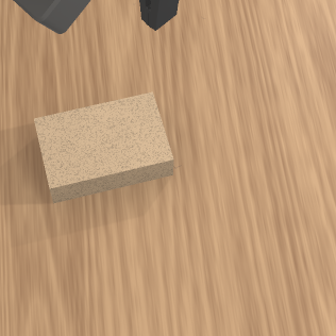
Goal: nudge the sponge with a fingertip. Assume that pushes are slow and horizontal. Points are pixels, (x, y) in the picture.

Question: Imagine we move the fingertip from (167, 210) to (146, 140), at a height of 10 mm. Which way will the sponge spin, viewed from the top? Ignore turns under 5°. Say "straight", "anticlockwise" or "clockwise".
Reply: anticlockwise
